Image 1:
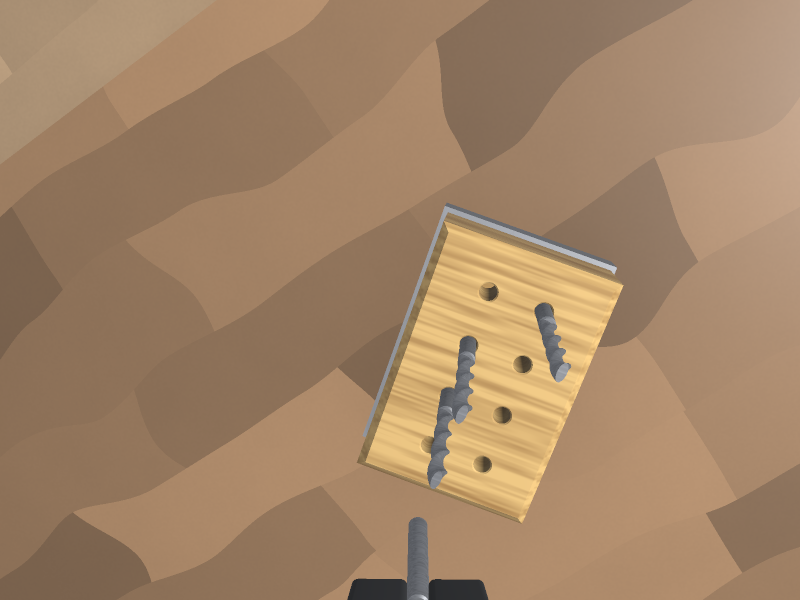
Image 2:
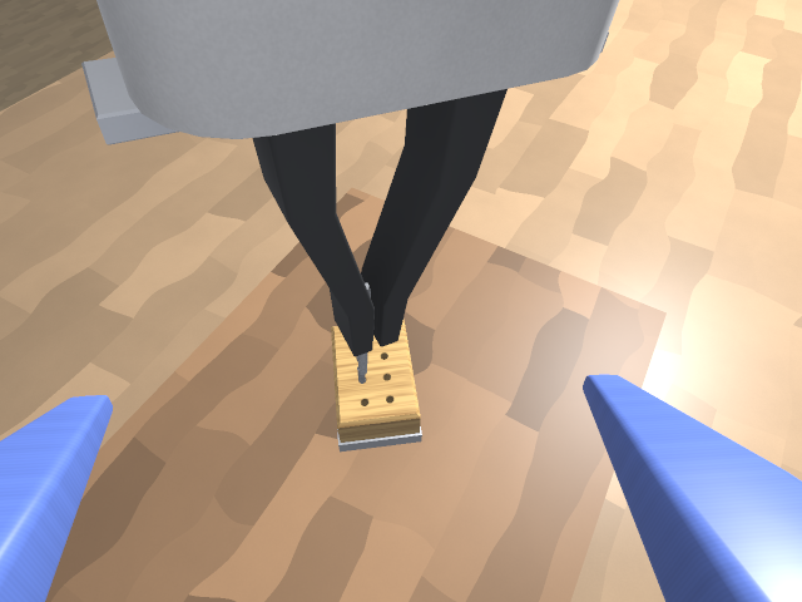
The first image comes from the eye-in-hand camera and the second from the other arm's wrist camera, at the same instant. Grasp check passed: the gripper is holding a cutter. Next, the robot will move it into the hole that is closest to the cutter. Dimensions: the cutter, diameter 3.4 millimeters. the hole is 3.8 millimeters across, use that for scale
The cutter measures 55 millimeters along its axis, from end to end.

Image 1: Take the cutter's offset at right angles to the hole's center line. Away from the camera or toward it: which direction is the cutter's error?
Away from the camera.
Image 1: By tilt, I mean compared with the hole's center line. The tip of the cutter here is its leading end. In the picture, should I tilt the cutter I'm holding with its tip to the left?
No
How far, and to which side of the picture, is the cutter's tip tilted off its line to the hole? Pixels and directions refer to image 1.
5° to the left
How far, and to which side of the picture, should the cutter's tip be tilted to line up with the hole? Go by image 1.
5° to the right
